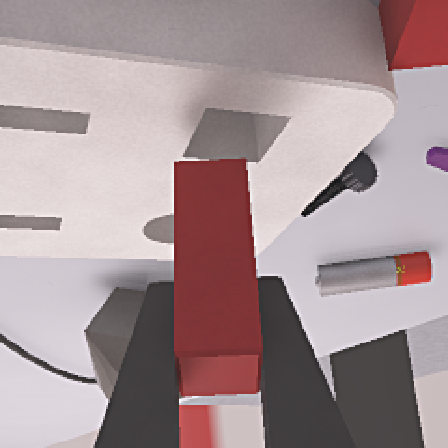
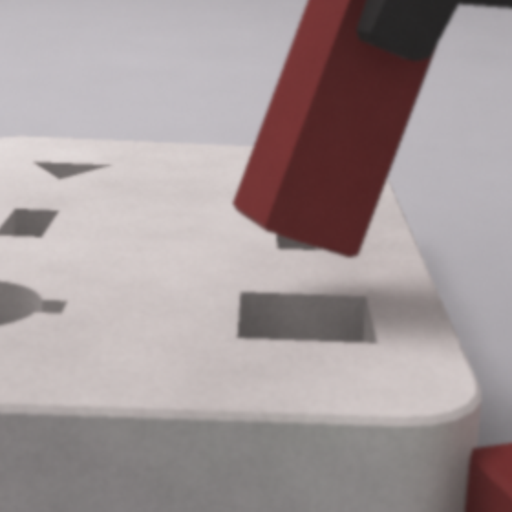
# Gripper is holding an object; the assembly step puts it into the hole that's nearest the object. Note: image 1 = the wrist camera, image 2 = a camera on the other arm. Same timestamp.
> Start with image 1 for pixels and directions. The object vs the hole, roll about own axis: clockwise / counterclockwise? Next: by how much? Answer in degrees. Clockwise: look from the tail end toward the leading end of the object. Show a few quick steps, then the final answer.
Across its leading end, its midline runs from (180, 186) to (242, 183)
Matched to the hole, that would run from (181, 178) to (240, 190)
So it's rolled about 18° counterclockwise
=> 18° counterclockwise
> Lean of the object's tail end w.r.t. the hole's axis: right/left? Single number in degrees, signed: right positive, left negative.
-2
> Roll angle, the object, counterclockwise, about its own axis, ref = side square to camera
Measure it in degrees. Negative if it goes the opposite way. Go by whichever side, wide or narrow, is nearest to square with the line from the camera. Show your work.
Across its leading end, its midline runs from (180, 186) to (242, 183)
Square to the camera, that would run from (180, 186) to (242, 183)
So it's rolled about 0°
=> 0
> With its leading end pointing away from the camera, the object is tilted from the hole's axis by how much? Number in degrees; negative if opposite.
20
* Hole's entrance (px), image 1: (234, 137)
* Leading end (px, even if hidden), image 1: (211, 184)
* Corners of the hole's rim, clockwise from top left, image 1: (206, 107), (292, 116), (258, 163), (181, 156)
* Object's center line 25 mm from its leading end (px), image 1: (214, 269)
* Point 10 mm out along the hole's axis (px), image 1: (239, 177)
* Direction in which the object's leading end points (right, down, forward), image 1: [-0.03, -0.85, 0.52]
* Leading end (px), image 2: (291, 234)
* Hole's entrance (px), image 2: (305, 316)
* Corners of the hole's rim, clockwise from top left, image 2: (240, 291), (365, 296), (377, 343), (237, 338)
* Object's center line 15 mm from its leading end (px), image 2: (326, 142)
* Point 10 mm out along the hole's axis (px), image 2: (308, 252)
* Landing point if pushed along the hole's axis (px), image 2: (288, 301)
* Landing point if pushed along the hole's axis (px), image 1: (206, 141)
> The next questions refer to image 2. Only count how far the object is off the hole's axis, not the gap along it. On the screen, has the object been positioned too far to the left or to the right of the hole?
It has been positioned too far to the left.
